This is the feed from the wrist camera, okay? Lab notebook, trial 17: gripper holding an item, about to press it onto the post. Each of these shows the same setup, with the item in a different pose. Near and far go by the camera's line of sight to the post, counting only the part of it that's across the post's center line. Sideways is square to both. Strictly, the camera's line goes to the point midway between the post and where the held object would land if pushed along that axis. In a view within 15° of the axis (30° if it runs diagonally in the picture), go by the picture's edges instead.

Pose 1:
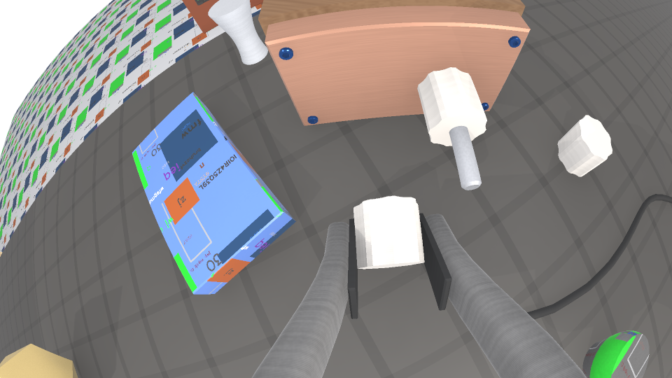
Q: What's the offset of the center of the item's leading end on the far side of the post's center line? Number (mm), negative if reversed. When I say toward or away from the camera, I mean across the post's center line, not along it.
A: +2.8
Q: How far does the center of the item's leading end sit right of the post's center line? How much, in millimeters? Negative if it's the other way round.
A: -29.9
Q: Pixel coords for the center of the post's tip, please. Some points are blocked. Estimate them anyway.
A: [472, 187]
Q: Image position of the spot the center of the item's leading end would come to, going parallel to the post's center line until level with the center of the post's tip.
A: [385, 203]

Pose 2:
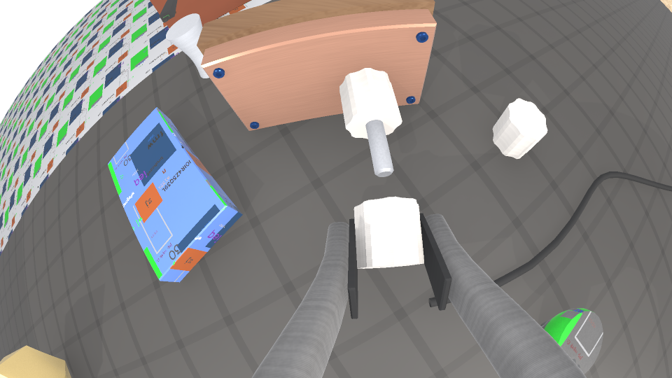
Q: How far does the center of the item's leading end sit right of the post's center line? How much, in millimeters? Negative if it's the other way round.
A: -1.4
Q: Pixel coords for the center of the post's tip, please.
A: [384, 174]
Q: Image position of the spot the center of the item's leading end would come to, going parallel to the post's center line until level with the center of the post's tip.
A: [380, 174]

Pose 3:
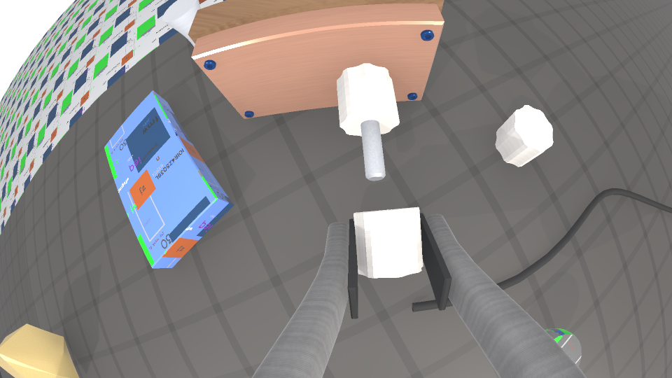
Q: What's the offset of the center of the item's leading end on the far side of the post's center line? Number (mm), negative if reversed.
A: -0.2
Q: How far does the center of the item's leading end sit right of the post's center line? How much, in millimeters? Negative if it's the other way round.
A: +2.6
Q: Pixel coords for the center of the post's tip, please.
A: [375, 178]
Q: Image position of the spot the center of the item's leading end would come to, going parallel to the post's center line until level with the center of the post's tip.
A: [383, 177]

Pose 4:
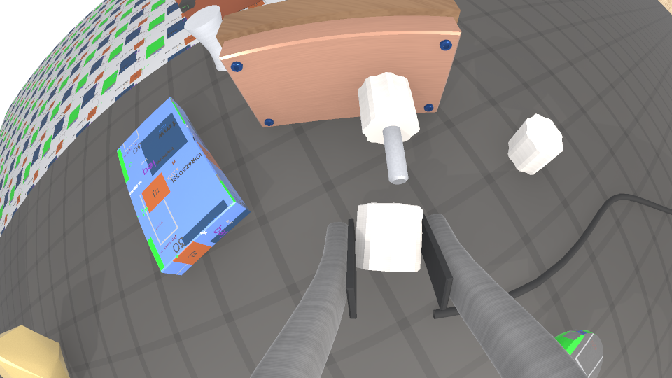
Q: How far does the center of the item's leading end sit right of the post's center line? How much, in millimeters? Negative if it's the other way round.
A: -3.9
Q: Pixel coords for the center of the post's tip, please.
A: [399, 181]
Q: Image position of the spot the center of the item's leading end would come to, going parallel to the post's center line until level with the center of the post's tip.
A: [388, 182]

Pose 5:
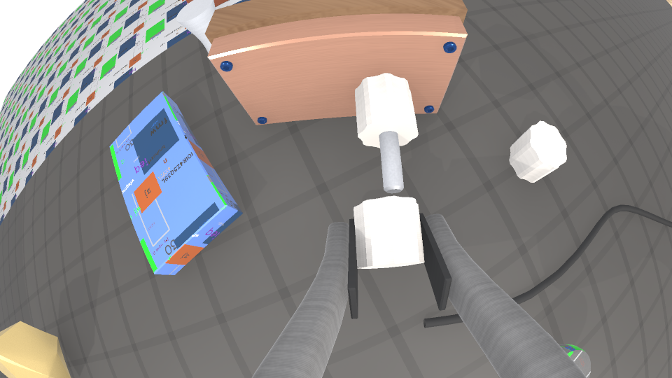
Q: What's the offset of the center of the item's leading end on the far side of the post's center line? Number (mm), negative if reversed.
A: +2.5
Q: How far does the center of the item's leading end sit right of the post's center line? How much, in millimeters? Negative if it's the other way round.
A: -3.1
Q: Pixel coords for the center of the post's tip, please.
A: [393, 191]
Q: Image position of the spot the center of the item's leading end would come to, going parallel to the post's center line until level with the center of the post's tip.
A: [385, 194]

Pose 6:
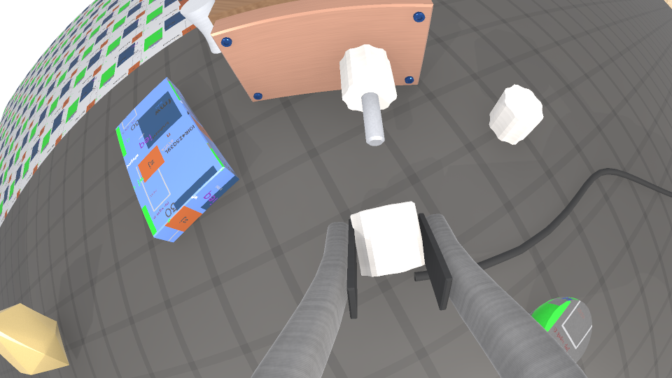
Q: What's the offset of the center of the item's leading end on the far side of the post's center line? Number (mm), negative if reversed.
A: 0.0
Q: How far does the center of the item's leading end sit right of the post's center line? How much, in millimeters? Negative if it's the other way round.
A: 0.0
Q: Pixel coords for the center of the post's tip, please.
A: [375, 142]
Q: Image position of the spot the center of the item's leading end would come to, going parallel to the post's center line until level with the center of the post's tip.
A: [375, 142]

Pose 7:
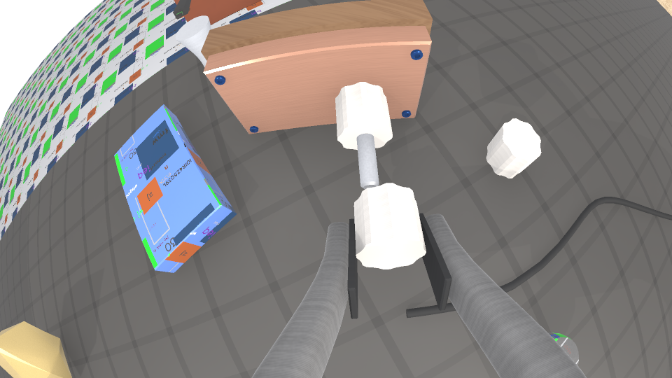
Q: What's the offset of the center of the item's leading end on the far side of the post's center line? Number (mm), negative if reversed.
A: -1.6
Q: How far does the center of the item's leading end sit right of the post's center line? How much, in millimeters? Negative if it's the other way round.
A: +5.0
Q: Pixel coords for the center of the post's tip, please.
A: [370, 187]
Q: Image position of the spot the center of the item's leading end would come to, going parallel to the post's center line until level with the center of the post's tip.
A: [383, 184]

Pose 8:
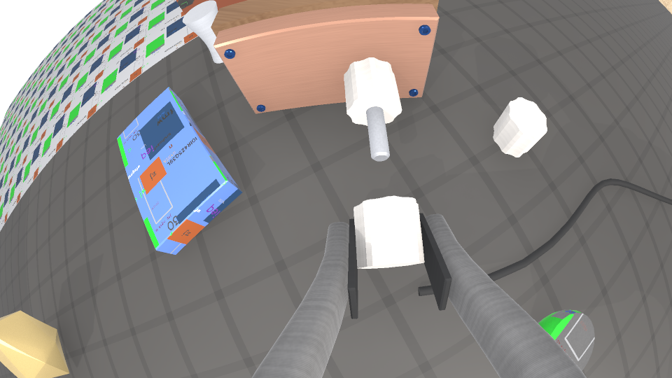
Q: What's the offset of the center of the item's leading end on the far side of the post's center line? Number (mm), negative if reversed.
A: 0.0
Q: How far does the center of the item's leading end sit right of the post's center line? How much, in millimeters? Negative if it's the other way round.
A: 0.0
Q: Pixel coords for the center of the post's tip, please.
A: [380, 158]
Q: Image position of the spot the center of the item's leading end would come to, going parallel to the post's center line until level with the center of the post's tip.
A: [380, 158]
